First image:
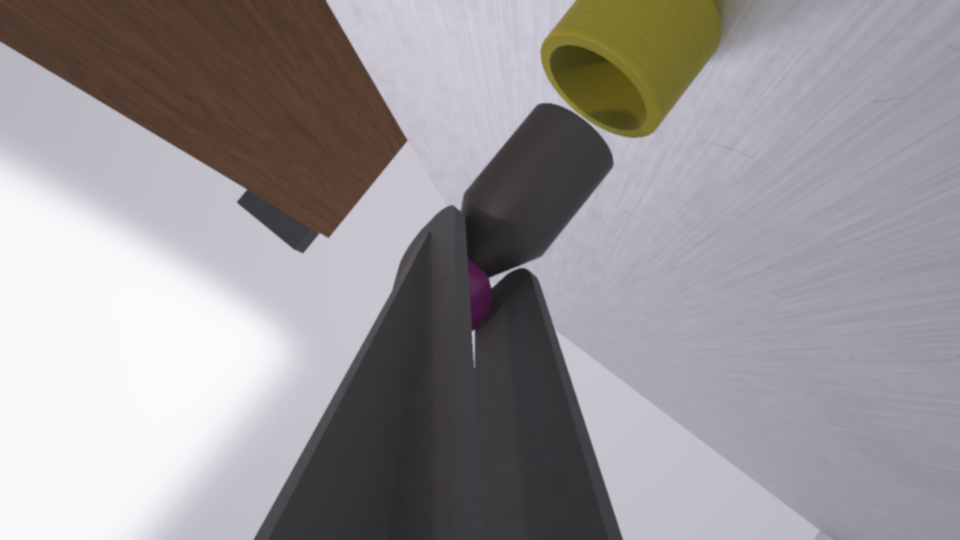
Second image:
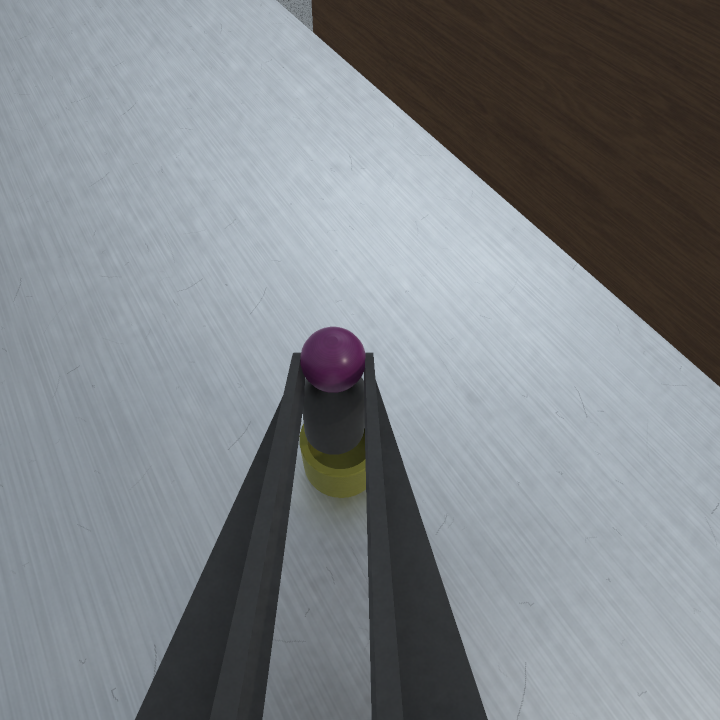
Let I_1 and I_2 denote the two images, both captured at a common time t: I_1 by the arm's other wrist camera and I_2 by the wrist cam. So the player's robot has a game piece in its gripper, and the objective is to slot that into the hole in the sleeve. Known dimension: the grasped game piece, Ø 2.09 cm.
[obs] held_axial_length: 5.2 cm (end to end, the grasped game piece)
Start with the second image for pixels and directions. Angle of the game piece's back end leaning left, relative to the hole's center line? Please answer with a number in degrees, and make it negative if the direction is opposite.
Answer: -1
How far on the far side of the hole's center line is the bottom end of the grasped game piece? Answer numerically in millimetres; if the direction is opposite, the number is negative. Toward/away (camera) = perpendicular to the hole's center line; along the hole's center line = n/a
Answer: -1.7
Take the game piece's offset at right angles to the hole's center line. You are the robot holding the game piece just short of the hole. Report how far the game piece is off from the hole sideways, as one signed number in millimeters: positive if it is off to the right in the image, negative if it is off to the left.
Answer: -2.1 mm
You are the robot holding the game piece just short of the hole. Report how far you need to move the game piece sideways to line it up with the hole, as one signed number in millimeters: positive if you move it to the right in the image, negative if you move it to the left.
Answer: +2.1 mm
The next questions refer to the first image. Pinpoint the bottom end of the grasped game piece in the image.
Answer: [574, 137]
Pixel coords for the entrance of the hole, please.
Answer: [596, 90]
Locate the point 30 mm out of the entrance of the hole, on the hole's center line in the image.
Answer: [511, 198]
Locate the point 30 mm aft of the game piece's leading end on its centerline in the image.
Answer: [485, 246]
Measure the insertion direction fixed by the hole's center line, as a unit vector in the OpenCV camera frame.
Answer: [0.61, -0.79, 0.07]
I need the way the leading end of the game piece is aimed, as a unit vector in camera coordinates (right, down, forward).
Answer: [0.63, -0.77, 0.08]
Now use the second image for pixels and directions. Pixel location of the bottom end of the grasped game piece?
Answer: [334, 427]
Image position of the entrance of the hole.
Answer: [340, 437]
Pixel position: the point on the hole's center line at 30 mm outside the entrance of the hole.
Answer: [339, 396]
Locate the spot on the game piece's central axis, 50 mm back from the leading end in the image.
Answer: [333, 344]
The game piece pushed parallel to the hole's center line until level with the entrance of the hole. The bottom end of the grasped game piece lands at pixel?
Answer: [335, 441]
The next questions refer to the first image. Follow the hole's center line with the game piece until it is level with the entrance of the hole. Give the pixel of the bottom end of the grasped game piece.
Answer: [606, 95]
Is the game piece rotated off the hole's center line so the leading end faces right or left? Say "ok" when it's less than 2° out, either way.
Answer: ok
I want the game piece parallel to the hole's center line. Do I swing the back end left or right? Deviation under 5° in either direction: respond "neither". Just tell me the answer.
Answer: neither
